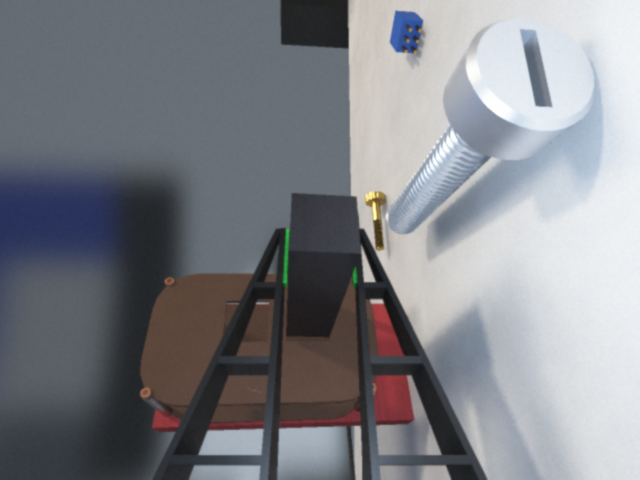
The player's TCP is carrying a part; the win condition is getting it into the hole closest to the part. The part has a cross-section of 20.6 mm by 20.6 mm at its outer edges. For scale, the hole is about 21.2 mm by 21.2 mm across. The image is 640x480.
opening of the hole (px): (307, 320)
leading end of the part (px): (308, 315)
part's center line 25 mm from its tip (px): (311, 296)
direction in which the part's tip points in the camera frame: [-0.09, 0.51, 0.86]
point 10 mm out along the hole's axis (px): (308, 311)
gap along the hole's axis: 4.9 mm
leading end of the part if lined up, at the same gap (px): (308, 316)
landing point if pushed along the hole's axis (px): (307, 320)
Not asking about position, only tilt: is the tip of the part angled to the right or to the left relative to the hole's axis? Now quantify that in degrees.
left, 1°
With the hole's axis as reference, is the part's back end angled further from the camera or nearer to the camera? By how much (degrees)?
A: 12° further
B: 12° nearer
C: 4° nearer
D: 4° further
C
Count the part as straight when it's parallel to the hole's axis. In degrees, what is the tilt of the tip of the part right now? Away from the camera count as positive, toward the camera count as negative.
+4°
